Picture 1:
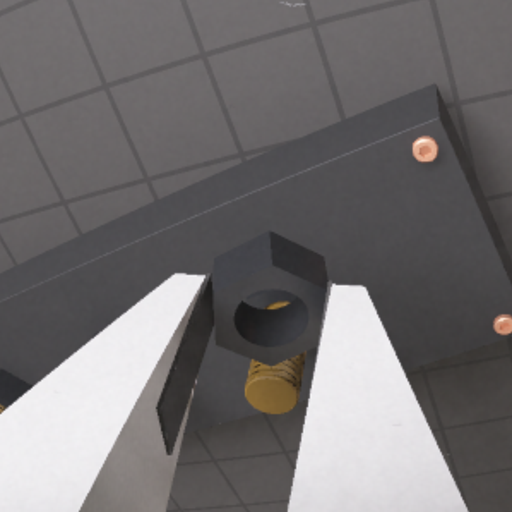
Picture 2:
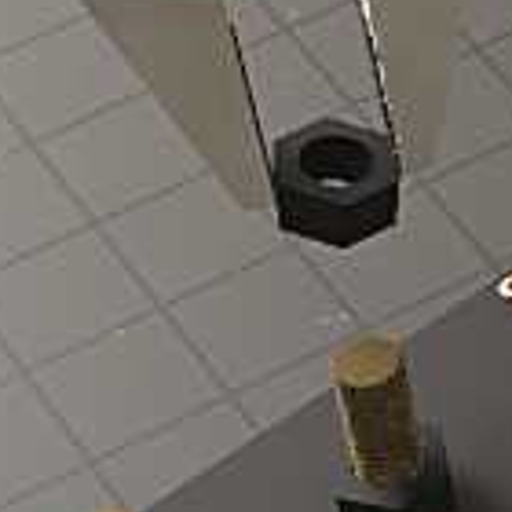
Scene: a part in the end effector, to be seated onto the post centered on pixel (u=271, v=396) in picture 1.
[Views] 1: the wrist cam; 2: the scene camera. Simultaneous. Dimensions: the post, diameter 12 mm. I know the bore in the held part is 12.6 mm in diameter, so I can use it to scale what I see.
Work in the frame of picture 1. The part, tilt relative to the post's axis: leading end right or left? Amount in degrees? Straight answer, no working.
left, 11°

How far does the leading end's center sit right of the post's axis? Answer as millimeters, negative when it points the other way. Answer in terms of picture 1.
-5.2

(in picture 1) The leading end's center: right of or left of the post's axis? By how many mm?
left, 5.2 mm

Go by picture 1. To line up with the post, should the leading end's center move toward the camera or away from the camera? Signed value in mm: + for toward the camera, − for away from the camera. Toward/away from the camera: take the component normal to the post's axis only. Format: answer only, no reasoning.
-33.0

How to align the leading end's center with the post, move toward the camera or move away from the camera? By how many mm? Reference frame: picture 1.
away, 33.0 mm
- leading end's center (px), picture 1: (268, 281)
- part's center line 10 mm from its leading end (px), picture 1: (271, 318)
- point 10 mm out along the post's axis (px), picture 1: (264, 431)
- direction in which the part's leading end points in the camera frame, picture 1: [-0.17, -0.56, 0.81]
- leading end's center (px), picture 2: (334, 206)
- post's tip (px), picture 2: (366, 361)
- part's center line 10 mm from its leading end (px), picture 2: (336, 161)
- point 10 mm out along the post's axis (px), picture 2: (356, 318)
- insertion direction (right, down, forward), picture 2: [0.01, 0.66, 0.75]
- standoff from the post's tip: 3.9 mm
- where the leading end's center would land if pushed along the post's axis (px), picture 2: (338, 222)
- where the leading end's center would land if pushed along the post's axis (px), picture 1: (271, 269)
